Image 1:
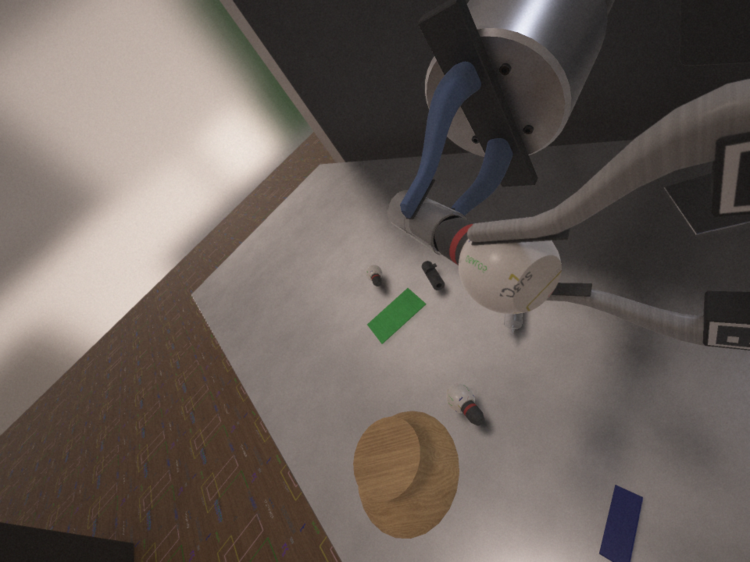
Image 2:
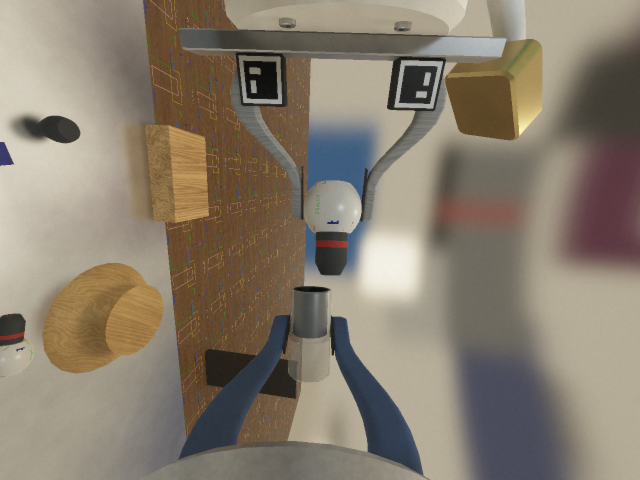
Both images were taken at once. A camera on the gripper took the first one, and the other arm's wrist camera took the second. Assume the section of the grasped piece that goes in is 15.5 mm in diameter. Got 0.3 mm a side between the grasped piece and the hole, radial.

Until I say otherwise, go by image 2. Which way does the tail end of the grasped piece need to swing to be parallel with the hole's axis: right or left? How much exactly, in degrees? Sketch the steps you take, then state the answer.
Tip at (330, 274)
30 mm back along its center line: (332, 213)
If it were straight, that would be at (332, 213)
The difference has a component of 0.1 px left
At about 2.03 px/mm, that's 0.1 / 2.03 = 0.0 mm
Its tail end leans asin(0.0 / 30) = 0° that way
Answer: 0°
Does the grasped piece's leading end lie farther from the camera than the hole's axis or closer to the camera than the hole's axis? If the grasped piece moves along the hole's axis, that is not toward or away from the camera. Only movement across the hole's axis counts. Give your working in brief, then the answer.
Image 2: tip at (330, 274), hole at (311, 289)
Image 1: tip at (445, 232), hole at (450, 234)
Let g be the gap along the axis, d the offset away from image 2's camera, and s the offset to the right in image 2
s ≈ 9.1 mm
In image 2 it looks 7.1 mm out along the axis: 0.99 g + 0.16 d - 0.01 s = 7.1
In image 1 it looks 0.2 mm across the axis (down is positive): 0.96 d - 0.3 s = 0.2
Solving: g = 6.8 mm, d = 3.1 mm
Answer: Farther
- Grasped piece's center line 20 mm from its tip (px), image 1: (480, 252)
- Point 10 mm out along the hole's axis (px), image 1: (465, 243)
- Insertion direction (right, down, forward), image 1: [-0.43, -0.45, 0.78]
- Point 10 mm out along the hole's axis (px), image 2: (311, 267)
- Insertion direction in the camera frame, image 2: [-0.03, 1.00, -0.03]
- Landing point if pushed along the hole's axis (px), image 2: (330, 288)
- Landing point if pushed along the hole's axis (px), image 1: (435, 226)
